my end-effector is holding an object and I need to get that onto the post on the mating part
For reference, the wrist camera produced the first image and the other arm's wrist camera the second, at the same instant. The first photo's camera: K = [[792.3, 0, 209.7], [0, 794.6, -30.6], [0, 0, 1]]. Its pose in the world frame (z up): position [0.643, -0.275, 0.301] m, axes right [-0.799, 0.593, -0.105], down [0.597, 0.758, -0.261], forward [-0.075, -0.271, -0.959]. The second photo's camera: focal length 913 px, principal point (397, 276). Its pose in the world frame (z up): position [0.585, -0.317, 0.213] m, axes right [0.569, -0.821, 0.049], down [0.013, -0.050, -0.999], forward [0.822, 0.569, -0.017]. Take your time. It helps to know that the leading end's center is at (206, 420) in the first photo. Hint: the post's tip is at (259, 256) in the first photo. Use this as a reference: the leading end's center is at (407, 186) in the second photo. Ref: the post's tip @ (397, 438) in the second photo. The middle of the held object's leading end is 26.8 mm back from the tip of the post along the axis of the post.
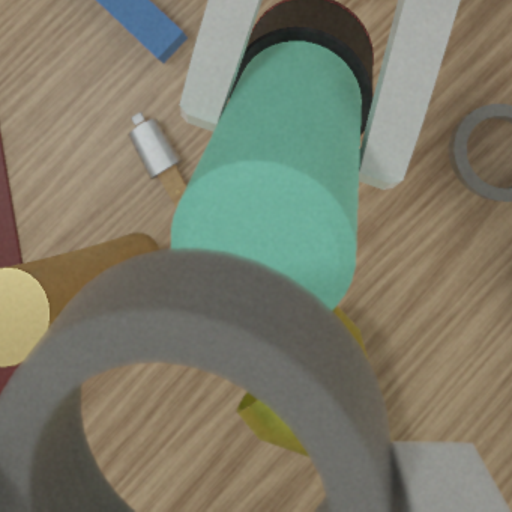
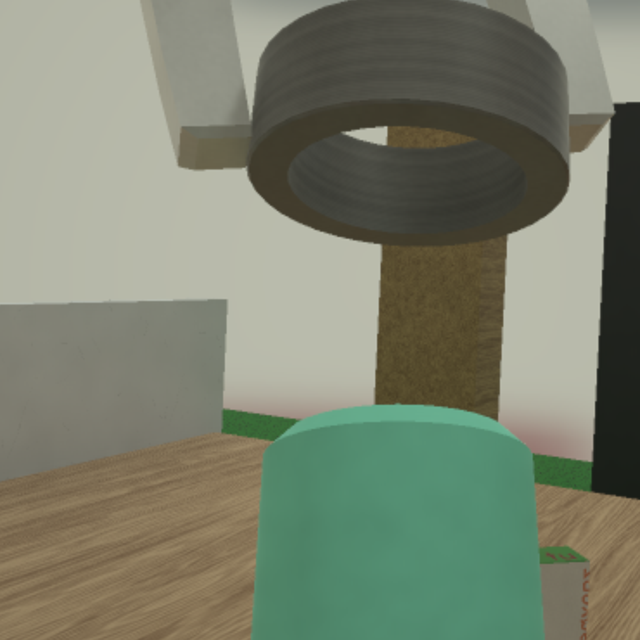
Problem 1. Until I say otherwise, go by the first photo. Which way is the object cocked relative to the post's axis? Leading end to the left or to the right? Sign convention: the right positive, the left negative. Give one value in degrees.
2.5

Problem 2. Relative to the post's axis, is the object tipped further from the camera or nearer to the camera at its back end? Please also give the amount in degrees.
nearer, 5.5°

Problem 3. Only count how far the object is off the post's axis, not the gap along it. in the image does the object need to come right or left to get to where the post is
right

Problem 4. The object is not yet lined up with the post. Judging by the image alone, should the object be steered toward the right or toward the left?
Toward the right

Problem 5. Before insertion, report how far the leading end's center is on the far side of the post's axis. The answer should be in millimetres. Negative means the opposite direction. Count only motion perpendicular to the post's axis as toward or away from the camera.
1

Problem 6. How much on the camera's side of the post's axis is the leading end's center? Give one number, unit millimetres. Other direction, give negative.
-1
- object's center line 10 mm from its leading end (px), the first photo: (178, 501)
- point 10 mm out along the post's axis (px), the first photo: (246, 305)
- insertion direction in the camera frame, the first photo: [0.20, -0.20, 0.96]
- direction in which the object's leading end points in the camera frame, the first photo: [0.22, -0.09, 0.97]
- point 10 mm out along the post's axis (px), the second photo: (397, 334)
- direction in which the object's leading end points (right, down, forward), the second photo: [-0.05, 0.94, -0.35]
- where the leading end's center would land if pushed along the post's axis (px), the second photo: (408, 441)
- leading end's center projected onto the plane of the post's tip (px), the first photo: (249, 260)

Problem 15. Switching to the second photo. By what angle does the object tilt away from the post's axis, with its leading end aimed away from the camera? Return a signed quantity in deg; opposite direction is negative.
5.4
